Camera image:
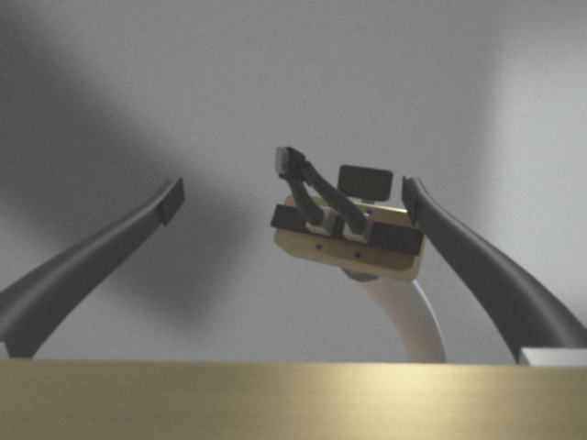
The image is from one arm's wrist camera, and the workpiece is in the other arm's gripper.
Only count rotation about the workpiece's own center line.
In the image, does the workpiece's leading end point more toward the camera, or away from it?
toward

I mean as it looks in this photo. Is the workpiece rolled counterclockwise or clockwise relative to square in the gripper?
counterclockwise

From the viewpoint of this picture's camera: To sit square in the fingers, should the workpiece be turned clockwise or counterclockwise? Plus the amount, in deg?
9 degrees clockwise
